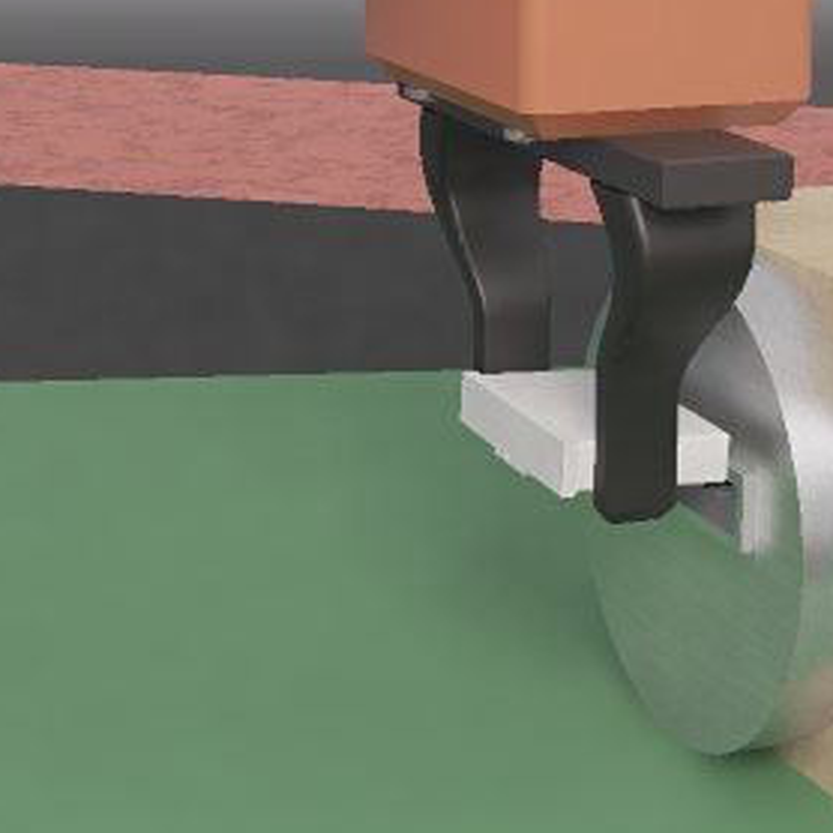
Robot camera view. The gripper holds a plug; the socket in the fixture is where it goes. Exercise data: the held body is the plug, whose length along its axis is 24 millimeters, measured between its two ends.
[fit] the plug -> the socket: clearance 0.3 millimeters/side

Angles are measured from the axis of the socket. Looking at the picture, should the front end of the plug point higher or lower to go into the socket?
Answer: higher
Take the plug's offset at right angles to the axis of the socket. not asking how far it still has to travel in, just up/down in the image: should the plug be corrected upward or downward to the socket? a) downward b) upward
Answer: a
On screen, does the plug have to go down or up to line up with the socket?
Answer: Down
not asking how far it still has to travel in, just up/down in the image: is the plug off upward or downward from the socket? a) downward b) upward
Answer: b
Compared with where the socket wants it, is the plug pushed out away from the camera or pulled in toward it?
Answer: Pulled in
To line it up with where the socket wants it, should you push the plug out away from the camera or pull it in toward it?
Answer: Push out
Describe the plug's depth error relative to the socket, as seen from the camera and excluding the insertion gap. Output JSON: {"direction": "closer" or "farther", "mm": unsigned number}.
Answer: {"direction": "closer", "mm": 5.0}
